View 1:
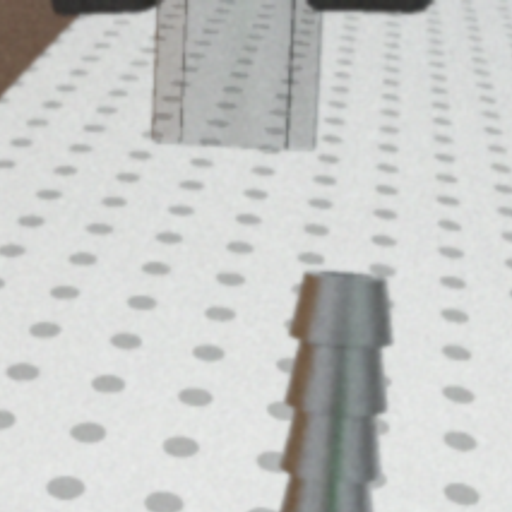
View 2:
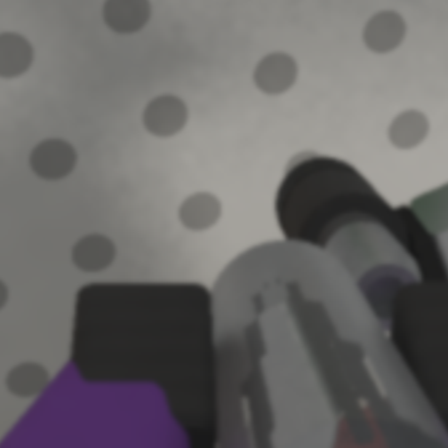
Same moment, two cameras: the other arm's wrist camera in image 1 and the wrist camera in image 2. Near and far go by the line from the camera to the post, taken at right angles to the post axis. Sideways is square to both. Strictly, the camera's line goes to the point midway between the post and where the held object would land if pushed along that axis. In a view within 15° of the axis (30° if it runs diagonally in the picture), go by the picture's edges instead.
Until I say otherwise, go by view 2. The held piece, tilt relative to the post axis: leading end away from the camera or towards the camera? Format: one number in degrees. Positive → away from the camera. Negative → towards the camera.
0
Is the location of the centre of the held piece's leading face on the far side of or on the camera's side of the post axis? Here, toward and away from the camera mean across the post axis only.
camera's side
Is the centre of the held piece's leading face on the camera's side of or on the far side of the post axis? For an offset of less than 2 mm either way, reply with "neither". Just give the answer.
camera's side
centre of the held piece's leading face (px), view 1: x=233, y=146
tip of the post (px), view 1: x=345, y=274
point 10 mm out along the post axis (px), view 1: x=353, y=147
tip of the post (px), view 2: x=387, y=297
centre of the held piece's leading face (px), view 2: x=283, y=315
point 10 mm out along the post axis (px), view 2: x=407, y=327
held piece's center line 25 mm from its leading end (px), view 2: x=317, y=416
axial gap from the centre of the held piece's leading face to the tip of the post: 9.5 mm
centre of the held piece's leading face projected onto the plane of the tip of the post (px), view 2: x=274, y=288
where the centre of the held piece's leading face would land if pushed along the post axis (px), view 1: x=227, y=261
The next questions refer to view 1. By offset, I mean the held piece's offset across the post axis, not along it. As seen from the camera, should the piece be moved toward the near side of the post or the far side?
near
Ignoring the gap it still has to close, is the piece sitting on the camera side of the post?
No
